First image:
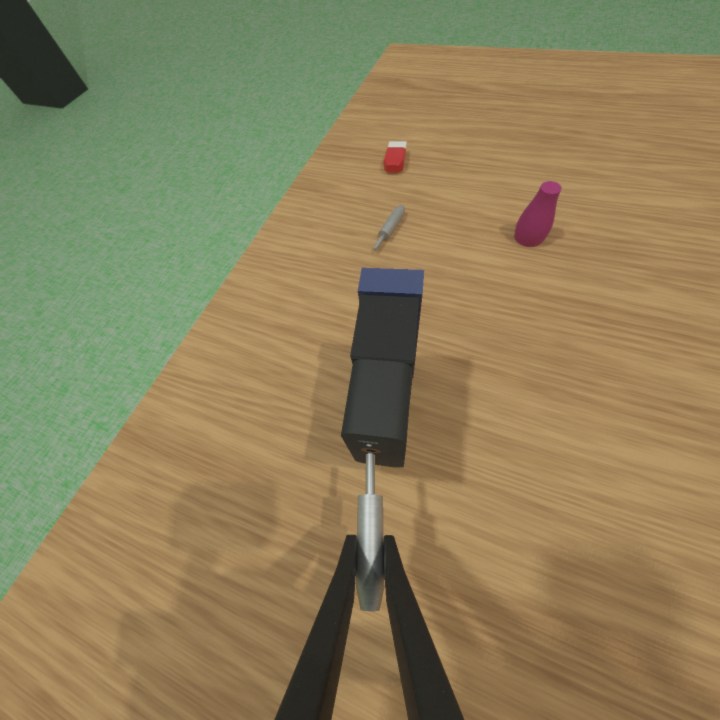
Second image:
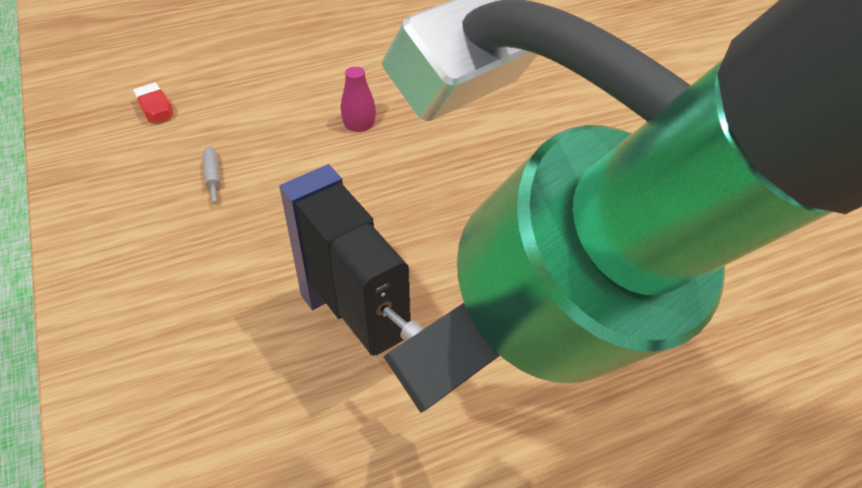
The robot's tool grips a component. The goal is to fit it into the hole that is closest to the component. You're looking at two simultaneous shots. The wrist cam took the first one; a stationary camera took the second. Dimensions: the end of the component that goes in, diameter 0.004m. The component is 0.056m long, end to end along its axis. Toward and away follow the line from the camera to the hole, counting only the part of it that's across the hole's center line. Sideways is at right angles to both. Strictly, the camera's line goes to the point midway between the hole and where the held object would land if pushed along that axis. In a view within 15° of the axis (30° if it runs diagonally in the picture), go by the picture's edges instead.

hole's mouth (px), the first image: (370, 450)
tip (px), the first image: (370, 453)
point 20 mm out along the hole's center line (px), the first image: (364, 497)
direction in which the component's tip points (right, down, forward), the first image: [0.02, -0.86, 0.51]
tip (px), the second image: (385, 309)
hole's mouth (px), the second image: (384, 308)
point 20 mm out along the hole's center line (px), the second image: (406, 334)
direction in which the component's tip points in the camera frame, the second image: [-0.67, -0.50, 0.55]
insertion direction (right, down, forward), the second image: [-0.57, -0.60, 0.56]
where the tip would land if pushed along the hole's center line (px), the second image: (384, 307)
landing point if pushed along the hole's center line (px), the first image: (370, 450)
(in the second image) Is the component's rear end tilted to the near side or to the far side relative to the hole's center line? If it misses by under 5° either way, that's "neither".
neither
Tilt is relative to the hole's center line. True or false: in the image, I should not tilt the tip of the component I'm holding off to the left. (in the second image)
True
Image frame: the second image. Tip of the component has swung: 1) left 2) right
1
